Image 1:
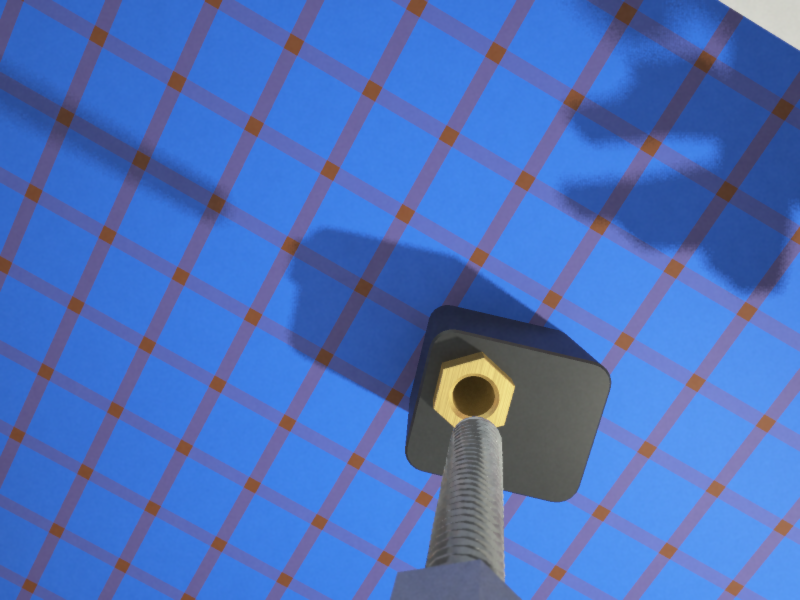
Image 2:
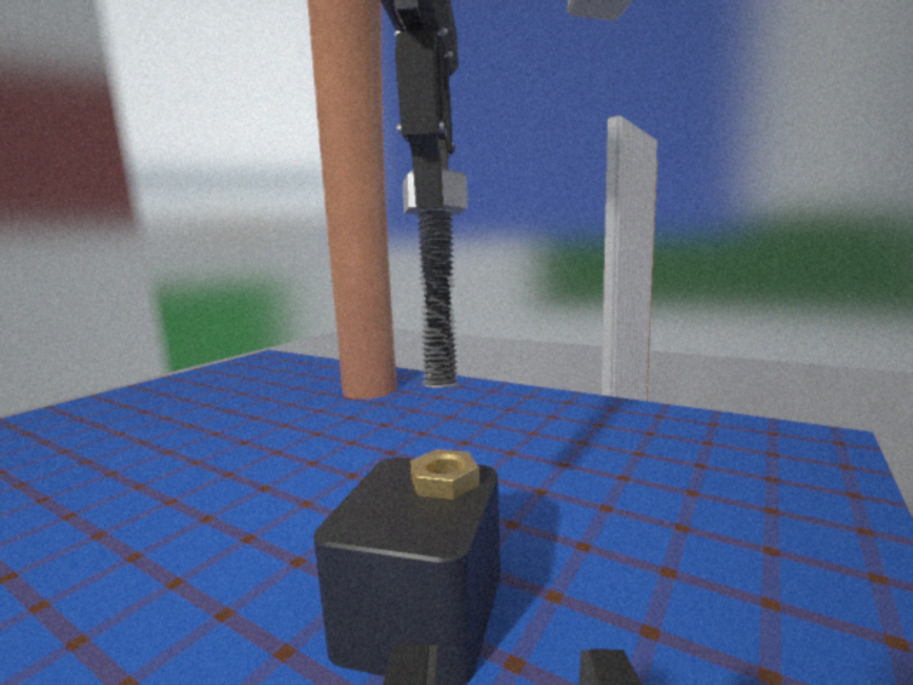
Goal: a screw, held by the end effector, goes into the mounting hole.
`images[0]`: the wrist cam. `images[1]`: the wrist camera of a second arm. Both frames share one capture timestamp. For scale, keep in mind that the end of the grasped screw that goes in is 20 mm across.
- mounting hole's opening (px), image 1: (473, 397)
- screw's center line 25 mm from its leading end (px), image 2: (439, 340)
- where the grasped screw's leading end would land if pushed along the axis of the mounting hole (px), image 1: (467, 397)
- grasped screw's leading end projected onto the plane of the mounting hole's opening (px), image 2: (444, 460)
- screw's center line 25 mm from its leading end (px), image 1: (473, 470)
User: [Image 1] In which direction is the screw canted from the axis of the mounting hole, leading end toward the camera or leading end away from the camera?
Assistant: away
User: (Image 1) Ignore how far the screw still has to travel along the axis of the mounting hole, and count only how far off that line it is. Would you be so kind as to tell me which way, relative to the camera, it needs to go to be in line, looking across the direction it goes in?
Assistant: Away from the camera
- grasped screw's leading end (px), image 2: (440, 385)
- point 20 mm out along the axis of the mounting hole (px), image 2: (442, 430)
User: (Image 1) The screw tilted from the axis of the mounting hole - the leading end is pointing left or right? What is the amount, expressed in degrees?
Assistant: right, 7.2 degrees
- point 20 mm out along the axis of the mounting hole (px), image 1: (478, 414)
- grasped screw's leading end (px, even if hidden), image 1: (476, 439)
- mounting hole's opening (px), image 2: (443, 463)
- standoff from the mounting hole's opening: 45.6 mm
